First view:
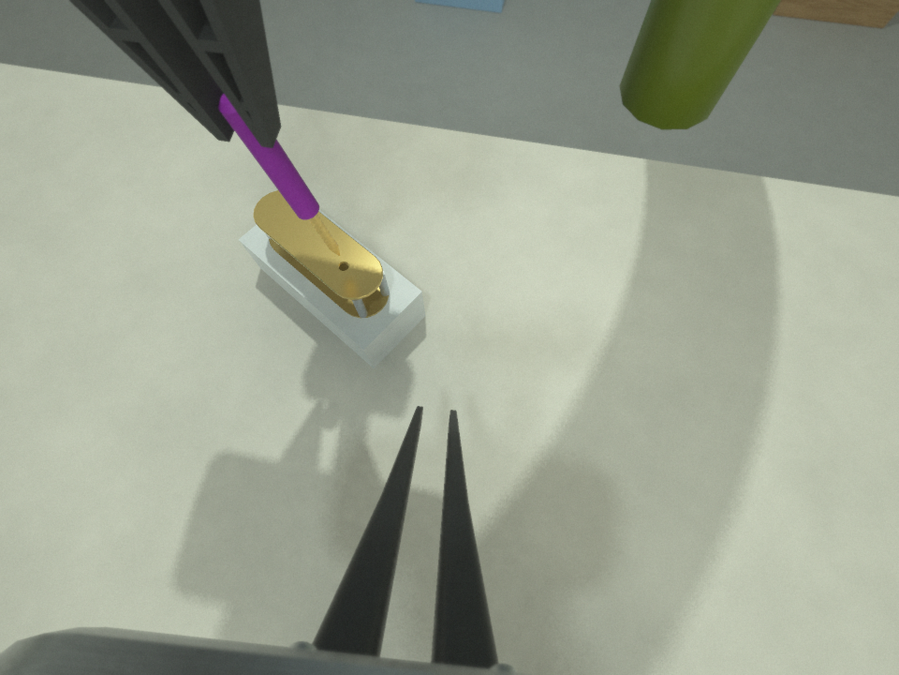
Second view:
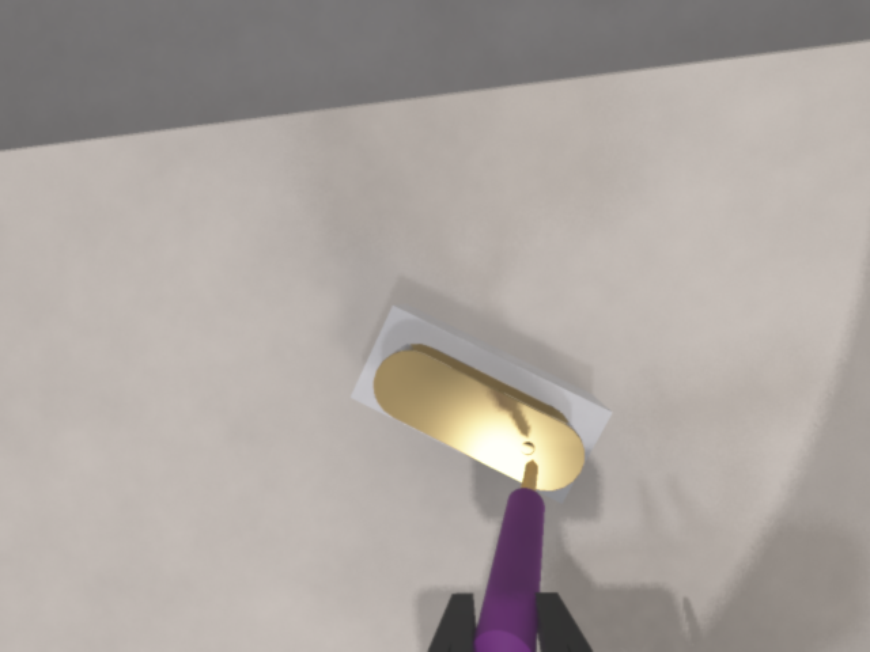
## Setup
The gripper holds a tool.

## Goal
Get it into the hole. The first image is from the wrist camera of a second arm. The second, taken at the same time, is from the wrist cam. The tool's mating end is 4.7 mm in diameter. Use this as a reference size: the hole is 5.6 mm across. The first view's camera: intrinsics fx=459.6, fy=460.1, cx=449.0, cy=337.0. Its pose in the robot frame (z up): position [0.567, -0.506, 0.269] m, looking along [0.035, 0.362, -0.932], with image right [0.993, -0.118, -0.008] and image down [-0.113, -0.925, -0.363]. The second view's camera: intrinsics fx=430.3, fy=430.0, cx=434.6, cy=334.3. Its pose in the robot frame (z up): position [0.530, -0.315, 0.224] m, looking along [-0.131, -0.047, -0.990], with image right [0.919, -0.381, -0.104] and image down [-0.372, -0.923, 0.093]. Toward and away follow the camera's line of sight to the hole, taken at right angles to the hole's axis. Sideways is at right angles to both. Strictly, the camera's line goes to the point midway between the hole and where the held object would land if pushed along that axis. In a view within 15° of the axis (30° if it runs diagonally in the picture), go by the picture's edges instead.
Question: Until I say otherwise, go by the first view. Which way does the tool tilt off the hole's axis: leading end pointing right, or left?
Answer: right

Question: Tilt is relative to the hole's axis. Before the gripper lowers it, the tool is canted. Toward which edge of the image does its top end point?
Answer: Left

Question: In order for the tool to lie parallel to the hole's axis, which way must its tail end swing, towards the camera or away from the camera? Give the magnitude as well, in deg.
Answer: towards, 6.5 degrees

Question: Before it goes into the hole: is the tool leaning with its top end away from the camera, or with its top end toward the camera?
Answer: away
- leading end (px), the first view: (339, 255)
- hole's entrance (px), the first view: (343, 266)
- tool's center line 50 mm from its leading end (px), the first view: (291, 185)
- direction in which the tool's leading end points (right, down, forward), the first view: [0.17, 0.40, 0.90]
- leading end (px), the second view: (532, 460)
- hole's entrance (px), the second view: (527, 448)
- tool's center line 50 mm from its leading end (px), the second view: (521, 533)
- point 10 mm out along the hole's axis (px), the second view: (530, 458)
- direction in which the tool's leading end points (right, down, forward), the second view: [0.27, -0.09, 0.96]
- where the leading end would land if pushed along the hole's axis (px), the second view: (529, 449)
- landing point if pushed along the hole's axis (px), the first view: (344, 266)
